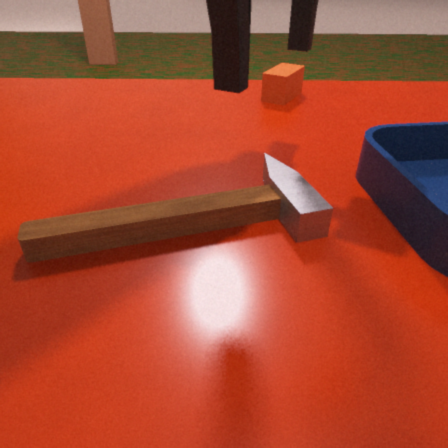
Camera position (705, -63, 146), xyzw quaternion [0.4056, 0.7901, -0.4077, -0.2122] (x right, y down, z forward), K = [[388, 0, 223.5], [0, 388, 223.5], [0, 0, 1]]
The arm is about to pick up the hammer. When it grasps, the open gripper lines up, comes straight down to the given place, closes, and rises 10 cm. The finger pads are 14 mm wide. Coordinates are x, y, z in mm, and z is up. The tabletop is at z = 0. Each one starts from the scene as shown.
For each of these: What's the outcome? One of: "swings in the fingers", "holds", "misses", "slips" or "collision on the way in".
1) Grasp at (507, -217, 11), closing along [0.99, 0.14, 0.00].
collision on the way in
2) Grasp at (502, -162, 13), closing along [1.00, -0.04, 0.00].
holds
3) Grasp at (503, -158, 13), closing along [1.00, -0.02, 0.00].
holds
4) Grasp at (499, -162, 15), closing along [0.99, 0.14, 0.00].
holds
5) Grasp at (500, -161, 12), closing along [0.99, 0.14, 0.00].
holds
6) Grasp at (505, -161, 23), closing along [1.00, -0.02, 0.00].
misses
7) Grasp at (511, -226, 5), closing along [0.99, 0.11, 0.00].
collision on the way in
